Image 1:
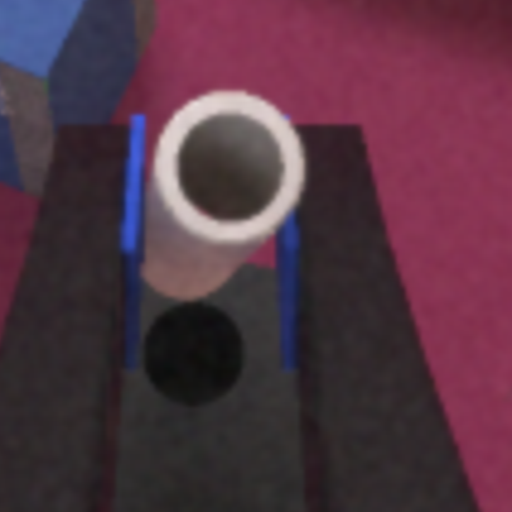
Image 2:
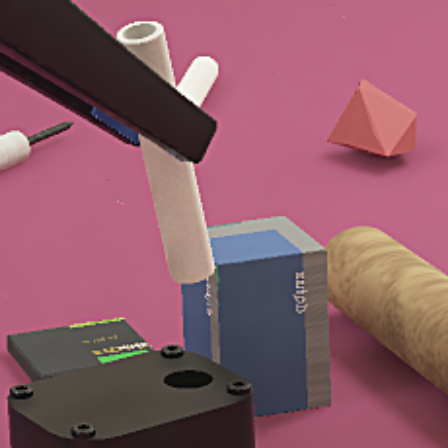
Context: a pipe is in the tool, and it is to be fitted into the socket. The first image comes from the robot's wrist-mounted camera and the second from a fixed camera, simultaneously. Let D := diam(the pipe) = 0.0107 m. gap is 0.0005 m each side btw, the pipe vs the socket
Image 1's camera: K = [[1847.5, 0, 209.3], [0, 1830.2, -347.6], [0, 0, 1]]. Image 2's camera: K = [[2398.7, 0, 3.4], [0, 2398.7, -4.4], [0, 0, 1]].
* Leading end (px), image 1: [185, 244]
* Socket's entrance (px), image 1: [193, 353]
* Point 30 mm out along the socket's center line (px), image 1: [191, 263]
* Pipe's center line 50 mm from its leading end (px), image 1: [217, 188]
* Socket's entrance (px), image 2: [188, 379]
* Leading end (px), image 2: [192, 270]
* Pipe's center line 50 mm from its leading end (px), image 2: [151, 84]
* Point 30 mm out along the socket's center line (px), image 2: [182, 258]
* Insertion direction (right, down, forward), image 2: [0.06, 0.97, 0.22]
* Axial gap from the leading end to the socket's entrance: 25.8 mm
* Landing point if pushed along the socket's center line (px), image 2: [196, 374]
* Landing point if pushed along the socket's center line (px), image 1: [188, 323]

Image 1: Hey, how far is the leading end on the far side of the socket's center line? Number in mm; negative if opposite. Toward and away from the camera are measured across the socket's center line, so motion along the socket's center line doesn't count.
3.4

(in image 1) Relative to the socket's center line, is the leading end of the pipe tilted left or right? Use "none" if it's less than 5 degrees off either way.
none

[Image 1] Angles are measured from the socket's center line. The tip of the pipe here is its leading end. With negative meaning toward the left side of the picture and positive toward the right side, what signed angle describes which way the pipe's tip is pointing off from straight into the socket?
-3°

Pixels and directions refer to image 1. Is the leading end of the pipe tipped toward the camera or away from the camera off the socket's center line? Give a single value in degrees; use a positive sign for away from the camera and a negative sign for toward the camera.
15

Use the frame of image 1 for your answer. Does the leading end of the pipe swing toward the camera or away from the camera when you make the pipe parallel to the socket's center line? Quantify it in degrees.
Toward, 15 degrees

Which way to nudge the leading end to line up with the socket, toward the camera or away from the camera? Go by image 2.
Toward
